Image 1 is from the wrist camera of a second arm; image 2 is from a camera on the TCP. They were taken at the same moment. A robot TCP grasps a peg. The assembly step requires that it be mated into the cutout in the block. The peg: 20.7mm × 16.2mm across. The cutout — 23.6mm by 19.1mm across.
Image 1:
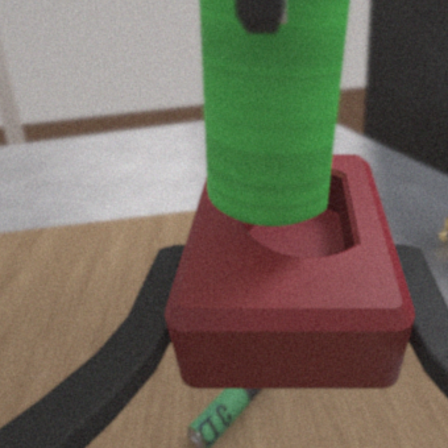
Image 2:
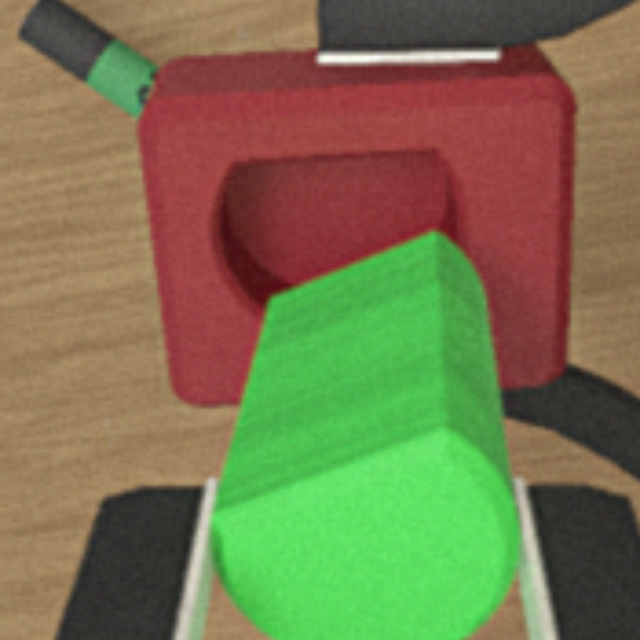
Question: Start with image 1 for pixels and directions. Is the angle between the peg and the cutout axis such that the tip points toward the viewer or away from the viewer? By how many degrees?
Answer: Toward, 5°

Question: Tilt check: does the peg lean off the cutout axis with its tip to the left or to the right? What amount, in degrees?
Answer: Left, 3°

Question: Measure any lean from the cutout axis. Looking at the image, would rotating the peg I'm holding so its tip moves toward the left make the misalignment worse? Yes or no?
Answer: Yes

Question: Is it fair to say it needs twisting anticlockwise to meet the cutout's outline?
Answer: No

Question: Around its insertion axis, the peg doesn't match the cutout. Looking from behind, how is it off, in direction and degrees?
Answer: Counter-clockwise by 22°

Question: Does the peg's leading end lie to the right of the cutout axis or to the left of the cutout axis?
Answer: Left

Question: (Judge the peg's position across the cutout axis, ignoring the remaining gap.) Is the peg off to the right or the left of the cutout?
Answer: It's off to the left.

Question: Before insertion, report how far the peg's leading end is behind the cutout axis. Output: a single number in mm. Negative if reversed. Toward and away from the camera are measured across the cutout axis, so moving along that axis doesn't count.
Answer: -3.1

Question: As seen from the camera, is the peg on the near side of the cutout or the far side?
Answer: near
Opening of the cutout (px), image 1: (307, 204)
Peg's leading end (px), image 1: (271, 192)
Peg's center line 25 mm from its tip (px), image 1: (277, 39)
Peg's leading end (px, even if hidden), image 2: (378, 312)
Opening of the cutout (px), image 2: (340, 232)
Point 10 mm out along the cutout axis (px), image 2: (344, 279)
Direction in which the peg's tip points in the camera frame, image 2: [0.04, -0.34, 0.94]
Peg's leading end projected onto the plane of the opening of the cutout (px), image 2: (374, 287)
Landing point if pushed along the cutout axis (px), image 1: (271, 216)

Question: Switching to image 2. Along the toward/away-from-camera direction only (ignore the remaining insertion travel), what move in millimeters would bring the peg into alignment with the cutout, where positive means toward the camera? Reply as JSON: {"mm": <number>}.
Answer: {"mm": 6.4}

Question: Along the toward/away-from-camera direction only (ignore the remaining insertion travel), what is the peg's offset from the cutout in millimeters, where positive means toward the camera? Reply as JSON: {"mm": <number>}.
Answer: {"mm": -6.4}
